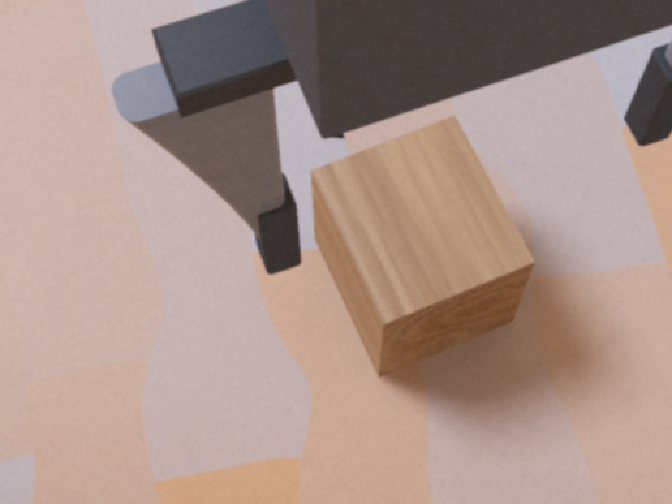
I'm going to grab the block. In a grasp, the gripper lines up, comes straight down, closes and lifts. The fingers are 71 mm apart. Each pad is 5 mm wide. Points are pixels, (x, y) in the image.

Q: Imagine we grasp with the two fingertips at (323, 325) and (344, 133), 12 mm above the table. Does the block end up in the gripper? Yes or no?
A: No
